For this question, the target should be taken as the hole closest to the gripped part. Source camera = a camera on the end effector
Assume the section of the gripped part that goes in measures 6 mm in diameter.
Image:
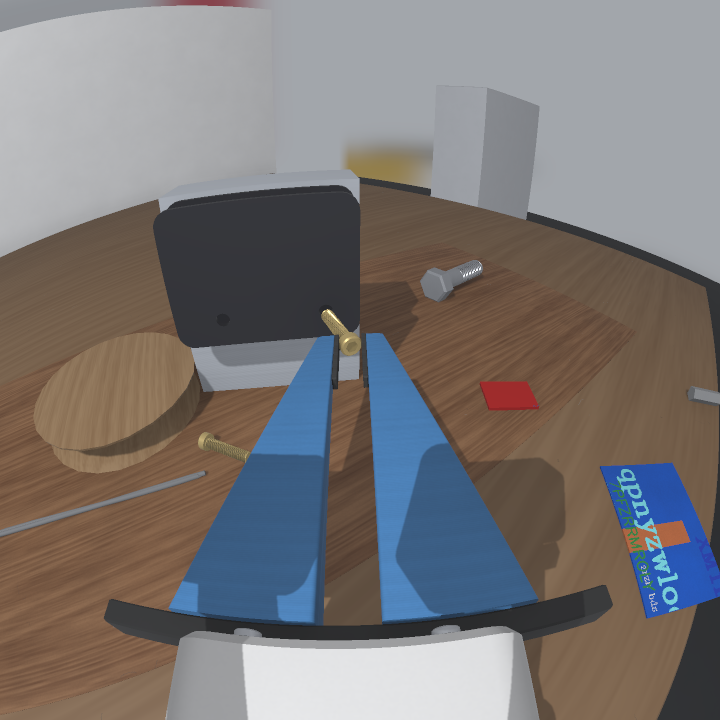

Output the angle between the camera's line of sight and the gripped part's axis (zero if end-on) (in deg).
35°

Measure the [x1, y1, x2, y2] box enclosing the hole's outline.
[318, 304, 333, 317]

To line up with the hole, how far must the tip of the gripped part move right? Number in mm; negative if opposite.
-0.3

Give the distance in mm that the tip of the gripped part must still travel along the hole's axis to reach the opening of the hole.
4.8 mm

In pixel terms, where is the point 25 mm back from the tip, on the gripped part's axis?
(348, 342)

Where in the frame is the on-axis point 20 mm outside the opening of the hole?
(329, 332)

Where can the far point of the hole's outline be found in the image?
(326, 317)

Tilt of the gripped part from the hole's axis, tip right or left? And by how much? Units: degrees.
left, 16°

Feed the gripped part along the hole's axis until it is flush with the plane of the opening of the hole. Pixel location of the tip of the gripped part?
(326, 310)

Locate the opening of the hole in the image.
(325, 311)

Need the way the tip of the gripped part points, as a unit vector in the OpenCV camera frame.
[-0.42, -0.54, 0.73]

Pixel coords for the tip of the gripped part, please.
(327, 314)
